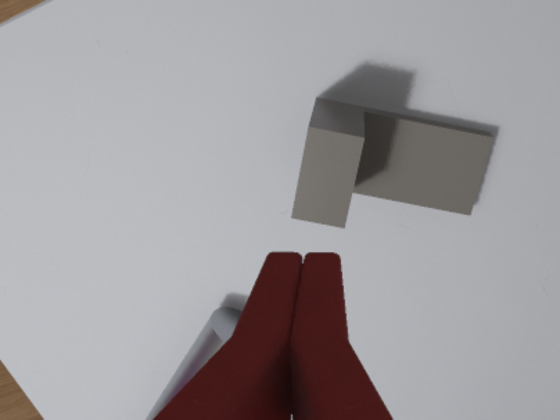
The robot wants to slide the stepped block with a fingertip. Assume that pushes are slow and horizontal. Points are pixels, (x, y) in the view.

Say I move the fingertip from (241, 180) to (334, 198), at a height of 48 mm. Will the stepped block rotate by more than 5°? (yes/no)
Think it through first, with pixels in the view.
In the view, it goes mostly right.
The center of mass is at (359, 159). Projected to the push's height, it's at (360, 175).
The push's line passes below the center of mass.
Pushing right, below the center of mass, turns it counterclockwise.
Answer: yes
